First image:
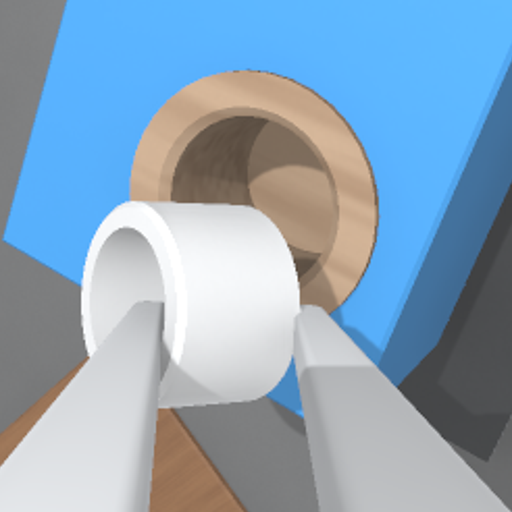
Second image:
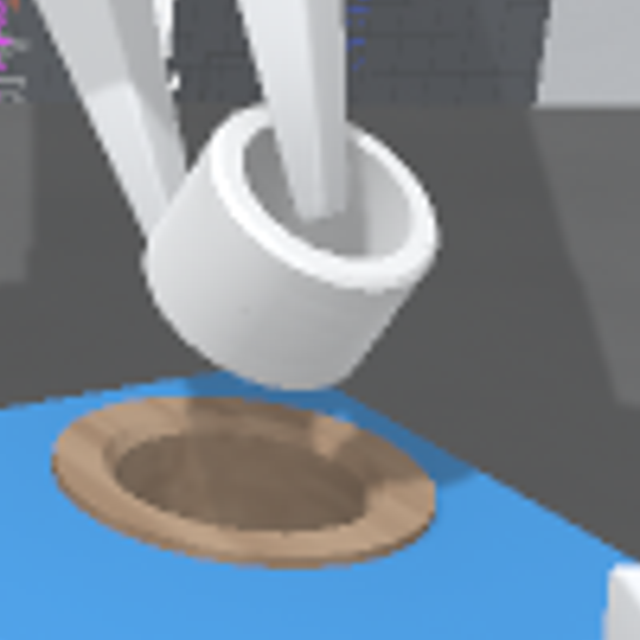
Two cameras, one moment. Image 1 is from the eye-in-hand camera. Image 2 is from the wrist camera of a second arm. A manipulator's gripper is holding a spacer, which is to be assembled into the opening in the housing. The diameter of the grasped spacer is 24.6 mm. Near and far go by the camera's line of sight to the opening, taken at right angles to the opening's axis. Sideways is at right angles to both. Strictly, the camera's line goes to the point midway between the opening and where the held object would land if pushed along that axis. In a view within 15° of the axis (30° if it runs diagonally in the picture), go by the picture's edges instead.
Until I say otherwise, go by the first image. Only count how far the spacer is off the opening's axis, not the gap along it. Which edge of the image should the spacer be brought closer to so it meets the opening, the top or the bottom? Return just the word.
top
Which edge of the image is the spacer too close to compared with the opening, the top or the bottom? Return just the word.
bottom
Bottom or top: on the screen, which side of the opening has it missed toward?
bottom
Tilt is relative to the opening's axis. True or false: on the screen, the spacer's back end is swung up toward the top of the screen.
True
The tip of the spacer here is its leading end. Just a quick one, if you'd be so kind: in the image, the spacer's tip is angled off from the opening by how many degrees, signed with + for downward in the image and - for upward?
+20°
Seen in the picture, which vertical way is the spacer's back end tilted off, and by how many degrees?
Up, 20°
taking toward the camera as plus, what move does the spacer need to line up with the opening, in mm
-1.0 mm
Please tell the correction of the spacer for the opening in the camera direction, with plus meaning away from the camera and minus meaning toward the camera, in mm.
+1.0 mm
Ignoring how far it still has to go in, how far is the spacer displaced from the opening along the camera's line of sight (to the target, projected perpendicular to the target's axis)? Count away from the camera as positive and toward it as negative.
-1.0 mm
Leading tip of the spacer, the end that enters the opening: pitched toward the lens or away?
Toward the lens
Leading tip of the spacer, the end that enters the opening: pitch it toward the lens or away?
Away
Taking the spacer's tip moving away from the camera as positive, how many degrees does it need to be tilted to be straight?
22°
